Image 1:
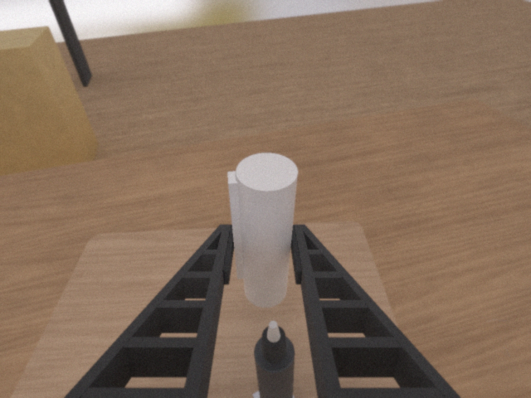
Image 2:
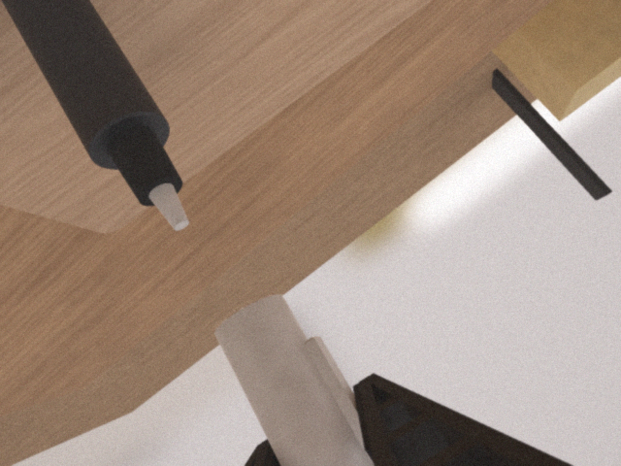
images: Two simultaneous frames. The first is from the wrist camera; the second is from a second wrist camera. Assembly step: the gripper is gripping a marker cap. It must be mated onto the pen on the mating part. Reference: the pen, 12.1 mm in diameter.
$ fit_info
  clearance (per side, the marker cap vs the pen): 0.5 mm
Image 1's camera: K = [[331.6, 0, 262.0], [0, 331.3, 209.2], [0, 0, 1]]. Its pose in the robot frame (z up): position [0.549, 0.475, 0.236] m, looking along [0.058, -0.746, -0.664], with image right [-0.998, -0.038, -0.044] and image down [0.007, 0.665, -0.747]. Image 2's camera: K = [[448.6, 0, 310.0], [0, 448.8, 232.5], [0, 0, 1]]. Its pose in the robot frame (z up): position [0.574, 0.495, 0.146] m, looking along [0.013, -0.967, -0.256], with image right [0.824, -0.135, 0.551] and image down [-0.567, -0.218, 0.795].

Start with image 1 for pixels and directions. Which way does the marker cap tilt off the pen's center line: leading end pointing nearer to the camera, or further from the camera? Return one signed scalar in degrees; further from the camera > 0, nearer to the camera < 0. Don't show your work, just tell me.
2.9
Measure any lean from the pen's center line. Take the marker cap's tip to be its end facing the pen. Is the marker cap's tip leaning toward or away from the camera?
It's leaning away from the camera.
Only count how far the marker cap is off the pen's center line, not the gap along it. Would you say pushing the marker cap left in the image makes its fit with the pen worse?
Yes
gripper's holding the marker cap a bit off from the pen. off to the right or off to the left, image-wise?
to the left
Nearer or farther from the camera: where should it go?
nearer
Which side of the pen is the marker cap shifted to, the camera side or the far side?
The far side, 0.9 mm.
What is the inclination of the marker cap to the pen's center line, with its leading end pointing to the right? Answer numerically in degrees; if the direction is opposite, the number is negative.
-2.4
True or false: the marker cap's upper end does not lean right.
false
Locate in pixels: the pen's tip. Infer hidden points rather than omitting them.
x=273, y=324
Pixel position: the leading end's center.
x=265, y=288
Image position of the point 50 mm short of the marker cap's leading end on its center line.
x=266, y=192
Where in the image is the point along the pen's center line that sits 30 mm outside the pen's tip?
x=271, y=283
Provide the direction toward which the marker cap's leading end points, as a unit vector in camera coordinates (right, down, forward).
[0.00, 0.71, 0.70]
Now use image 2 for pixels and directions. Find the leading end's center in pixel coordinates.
x=249, y=314
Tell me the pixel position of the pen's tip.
x=181, y=225
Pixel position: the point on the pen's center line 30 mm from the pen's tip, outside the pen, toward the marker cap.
x=249, y=338
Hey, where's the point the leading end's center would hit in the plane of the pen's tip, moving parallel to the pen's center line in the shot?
x=191, y=220
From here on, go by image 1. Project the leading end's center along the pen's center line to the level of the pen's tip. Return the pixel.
x=267, y=323
